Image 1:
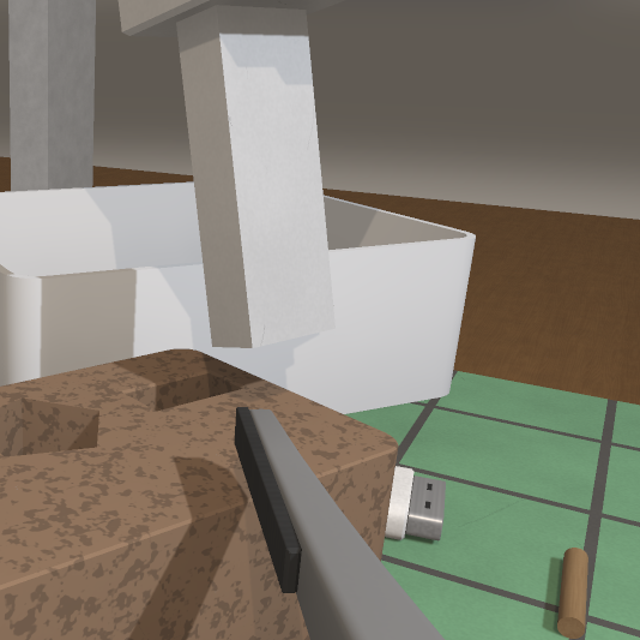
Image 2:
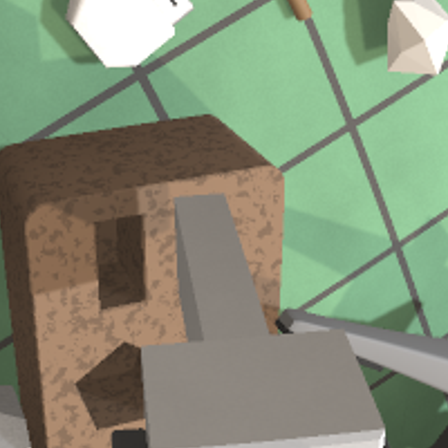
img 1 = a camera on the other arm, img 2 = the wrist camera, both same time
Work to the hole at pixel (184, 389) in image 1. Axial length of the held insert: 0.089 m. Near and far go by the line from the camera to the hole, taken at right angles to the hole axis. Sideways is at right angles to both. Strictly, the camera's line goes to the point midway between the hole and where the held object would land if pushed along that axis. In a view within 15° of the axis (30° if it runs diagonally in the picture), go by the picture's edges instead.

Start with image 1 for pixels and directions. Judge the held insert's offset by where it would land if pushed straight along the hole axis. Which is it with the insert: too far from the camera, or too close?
Too close to the camera, 4 mm.
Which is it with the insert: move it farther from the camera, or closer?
Move it farther from the camera, 4 mm.
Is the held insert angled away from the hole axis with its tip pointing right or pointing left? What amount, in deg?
10 deg right
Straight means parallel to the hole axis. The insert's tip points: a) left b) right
b
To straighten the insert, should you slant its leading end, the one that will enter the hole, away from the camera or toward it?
away
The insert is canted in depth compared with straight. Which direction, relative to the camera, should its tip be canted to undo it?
Away from the camera
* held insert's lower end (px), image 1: x=274, y=337
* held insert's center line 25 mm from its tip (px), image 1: x=261, y=211
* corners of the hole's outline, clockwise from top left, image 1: x=123, y=391, x=209, y=370, x=244, y=387, x=157, y=409
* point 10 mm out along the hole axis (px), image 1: x=187, y=344
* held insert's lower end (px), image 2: x=200, y=242
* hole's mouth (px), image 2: x=120, y=264
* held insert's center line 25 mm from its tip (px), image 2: x=215, y=300
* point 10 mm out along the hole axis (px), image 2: x=134, y=284
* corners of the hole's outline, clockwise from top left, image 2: x=95, y=223, x=142, y=215, x=145, y=302, x=100, y=311
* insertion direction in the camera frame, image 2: [-0.25, -0.44, 0.86]
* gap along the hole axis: 14 mm
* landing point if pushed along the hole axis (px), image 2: x=178, y=216
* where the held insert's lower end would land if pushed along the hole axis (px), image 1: x=268, y=402
